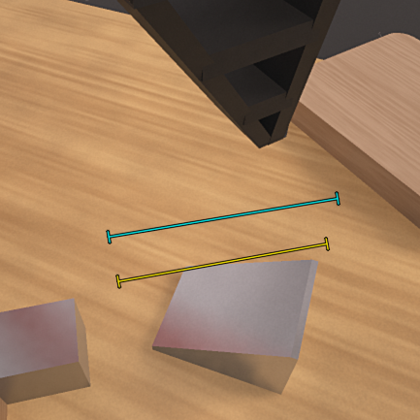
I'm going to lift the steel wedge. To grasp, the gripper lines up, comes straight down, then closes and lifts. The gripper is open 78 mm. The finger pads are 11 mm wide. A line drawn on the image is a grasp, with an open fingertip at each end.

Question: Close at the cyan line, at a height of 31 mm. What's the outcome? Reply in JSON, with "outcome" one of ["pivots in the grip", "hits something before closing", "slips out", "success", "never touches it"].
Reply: {"outcome": "never touches it"}
